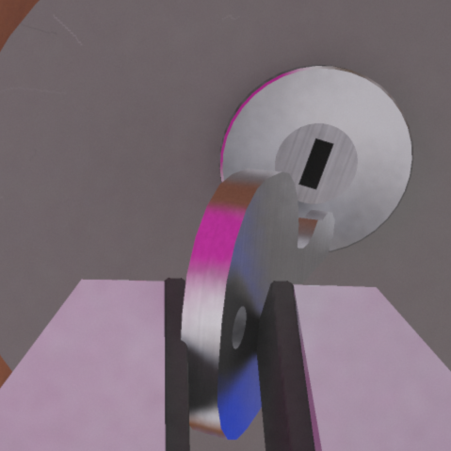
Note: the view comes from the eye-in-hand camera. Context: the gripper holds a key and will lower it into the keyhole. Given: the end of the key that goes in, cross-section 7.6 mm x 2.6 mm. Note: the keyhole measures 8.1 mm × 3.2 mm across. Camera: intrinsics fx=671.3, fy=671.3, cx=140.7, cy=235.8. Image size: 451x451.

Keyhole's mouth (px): [316, 164]
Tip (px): [325, 226]
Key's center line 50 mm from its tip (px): [213, 330]
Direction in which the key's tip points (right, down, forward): [0.44, -0.20, 0.87]
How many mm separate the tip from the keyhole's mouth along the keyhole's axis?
Unclear when looking along the axis: about 3 to 16 mm. A side view would help.
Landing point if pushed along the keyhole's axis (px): [315, 211]
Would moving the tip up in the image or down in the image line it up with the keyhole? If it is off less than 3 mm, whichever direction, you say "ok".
Up
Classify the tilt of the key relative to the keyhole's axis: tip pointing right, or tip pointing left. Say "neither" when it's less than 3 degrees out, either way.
Right
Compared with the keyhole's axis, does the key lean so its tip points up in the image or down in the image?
Down
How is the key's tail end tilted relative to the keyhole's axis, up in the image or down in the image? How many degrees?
Up, 3 degrees
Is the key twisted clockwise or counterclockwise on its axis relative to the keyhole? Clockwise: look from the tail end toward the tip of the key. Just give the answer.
Counterclockwise
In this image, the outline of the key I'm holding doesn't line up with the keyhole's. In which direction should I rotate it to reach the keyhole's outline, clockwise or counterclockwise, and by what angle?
Clockwise, 15°.
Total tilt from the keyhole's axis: 22 degrees
